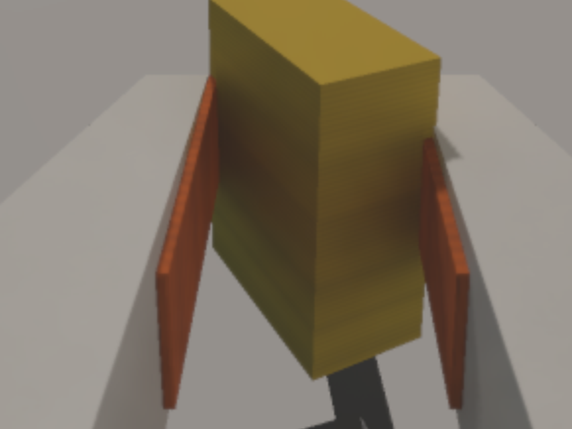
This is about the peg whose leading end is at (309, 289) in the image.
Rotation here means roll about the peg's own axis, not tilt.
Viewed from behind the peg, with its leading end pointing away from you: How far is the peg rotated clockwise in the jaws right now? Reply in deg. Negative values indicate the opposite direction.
-29

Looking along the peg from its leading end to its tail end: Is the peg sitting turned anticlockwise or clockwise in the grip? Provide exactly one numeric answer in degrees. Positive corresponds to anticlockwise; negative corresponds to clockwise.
-29
